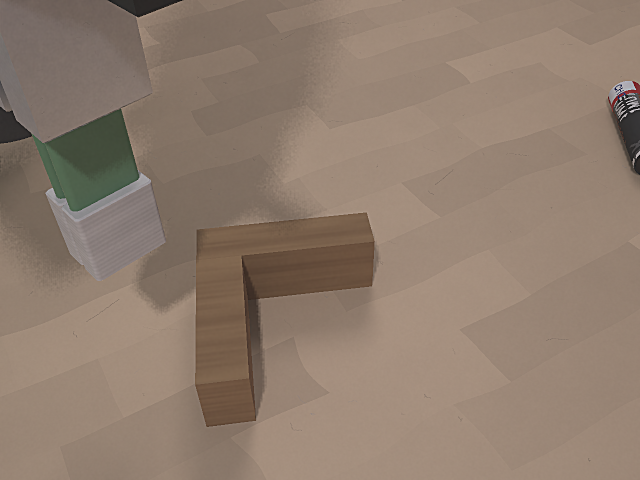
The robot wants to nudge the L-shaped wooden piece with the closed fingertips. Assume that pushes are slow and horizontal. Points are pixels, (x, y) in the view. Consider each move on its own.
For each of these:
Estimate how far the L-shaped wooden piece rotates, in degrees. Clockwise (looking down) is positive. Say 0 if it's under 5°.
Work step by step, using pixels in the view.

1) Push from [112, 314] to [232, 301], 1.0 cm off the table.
Center of mass: [260, 291]
The line of the push goes through the center of mass.
That leaves almost no lever to turn it.
Answer: 0

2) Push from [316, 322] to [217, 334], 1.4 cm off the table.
Center of mass: [260, 291]
Looking along the push, its line passes 2.0 cm left of the center of mass.
Pushing on the left turns it clockwise.
Answer: 27
